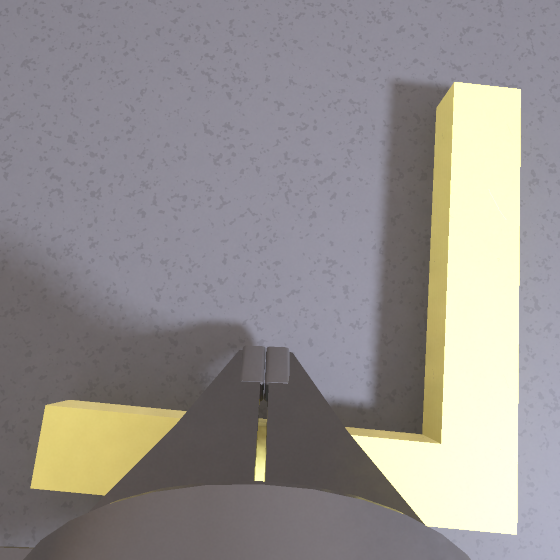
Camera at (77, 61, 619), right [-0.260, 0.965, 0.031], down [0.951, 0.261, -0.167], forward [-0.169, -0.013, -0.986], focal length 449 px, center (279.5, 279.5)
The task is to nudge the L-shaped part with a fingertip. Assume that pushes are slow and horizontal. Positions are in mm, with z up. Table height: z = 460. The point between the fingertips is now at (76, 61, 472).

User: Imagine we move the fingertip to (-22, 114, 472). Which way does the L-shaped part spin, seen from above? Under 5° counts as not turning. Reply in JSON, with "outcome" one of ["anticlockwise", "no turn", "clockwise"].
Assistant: {"outcome": "clockwise"}

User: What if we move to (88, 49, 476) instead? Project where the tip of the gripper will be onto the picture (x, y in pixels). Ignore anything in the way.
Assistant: (220, 381)

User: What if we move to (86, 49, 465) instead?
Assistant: (225, 374)

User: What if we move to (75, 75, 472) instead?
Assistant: (310, 361)
